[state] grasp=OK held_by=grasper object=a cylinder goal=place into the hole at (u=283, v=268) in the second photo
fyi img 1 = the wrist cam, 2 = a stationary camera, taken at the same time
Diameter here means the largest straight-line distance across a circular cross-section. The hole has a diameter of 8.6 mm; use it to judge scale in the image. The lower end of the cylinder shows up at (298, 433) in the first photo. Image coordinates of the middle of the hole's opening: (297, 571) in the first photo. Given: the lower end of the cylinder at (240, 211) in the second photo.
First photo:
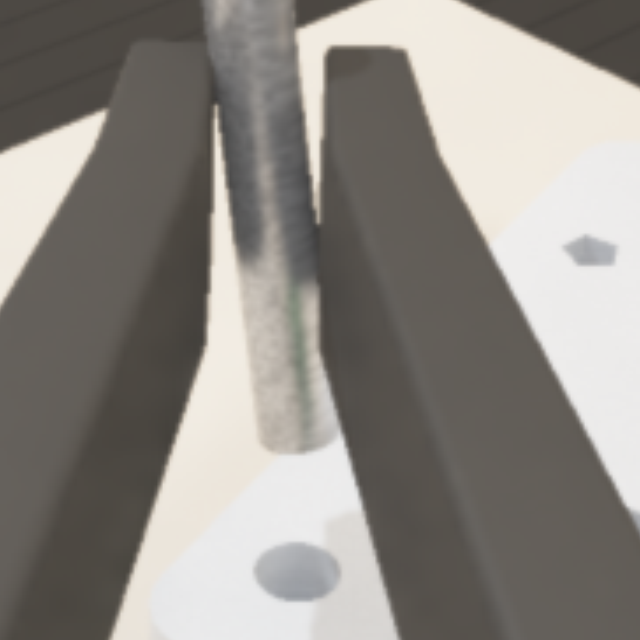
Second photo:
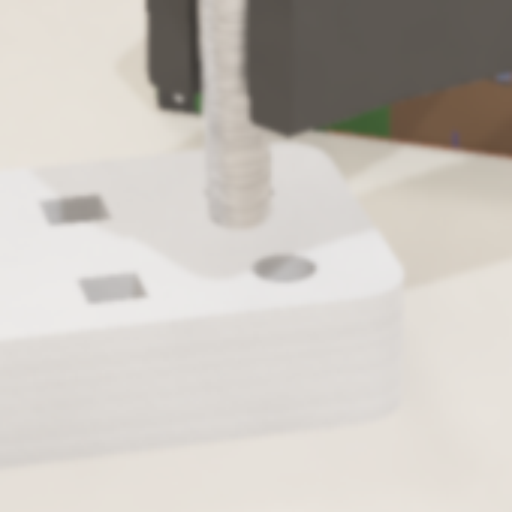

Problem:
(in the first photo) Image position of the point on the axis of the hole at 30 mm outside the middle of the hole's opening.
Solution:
(306, 325)

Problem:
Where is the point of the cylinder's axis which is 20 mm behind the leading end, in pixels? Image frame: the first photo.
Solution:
(277, 251)

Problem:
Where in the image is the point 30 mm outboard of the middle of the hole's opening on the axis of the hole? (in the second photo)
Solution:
(282, 52)

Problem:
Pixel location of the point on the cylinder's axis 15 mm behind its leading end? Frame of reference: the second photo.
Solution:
(236, 113)

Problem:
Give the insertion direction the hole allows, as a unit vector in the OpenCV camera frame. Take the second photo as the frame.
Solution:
[0.00, 0.90, 0.43]

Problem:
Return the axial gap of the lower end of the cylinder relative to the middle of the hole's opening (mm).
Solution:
10.8

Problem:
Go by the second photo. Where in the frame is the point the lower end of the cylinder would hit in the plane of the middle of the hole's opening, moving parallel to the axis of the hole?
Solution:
(240, 288)

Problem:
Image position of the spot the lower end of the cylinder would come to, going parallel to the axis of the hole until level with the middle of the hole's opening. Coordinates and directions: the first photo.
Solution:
(295, 517)

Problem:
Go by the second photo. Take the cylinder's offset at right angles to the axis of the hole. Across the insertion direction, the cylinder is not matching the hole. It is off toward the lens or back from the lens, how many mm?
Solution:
Toward the lens, 5.8 mm.

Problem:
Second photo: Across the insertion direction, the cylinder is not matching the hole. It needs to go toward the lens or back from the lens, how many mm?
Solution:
Back from the lens, 5.8 mm.

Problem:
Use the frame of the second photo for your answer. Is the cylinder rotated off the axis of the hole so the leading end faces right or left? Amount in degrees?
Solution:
1 deg right

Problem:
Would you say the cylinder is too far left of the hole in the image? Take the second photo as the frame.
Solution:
Yes

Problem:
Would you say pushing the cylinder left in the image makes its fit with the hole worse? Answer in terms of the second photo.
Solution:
Yes

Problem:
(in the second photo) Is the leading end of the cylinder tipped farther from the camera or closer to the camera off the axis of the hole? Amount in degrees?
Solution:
12 deg farther
